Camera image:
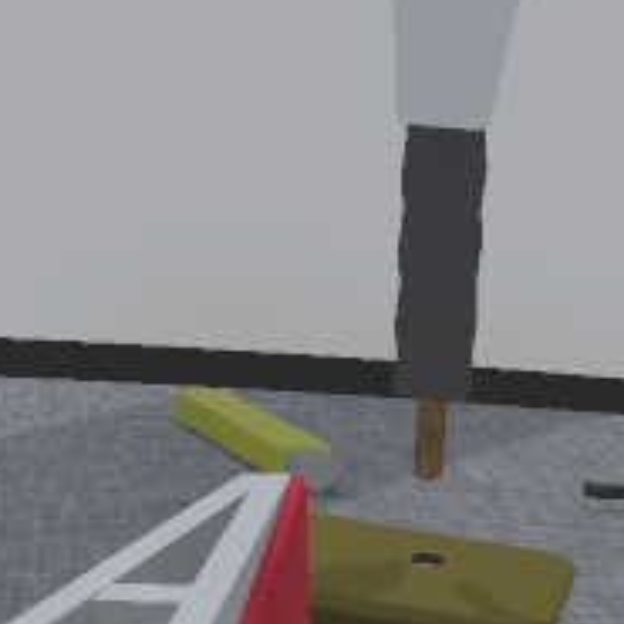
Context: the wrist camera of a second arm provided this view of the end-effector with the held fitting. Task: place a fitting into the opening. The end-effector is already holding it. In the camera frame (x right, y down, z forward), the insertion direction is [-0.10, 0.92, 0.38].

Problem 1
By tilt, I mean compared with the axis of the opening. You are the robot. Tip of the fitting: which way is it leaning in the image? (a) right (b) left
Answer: a
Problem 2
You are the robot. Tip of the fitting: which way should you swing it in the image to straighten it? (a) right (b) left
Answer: b
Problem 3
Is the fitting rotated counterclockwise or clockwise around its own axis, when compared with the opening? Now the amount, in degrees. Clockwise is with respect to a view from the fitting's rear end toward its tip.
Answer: Hard to tell from this view: probably between 32° clockwise and 16° counterclockwise. A closer look or another angle would help.
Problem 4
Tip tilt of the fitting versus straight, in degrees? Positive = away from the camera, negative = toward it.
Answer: +6°
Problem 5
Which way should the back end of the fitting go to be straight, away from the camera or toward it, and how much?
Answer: Away from the camera, 6 degrees.
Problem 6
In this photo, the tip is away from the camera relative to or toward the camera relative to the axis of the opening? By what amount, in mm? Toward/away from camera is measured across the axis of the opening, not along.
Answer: 0 mm
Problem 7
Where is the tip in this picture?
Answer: (428, 474)
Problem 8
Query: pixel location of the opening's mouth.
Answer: (427, 559)
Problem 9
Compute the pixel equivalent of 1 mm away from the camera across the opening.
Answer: 2.1
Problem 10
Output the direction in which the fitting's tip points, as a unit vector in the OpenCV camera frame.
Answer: [-0.05, 0.87, 0.48]
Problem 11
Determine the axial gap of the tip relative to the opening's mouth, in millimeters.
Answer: 15 mm
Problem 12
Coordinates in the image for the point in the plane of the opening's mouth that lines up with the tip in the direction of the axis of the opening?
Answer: (419, 559)
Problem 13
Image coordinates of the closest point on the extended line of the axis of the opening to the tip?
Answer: (436, 475)
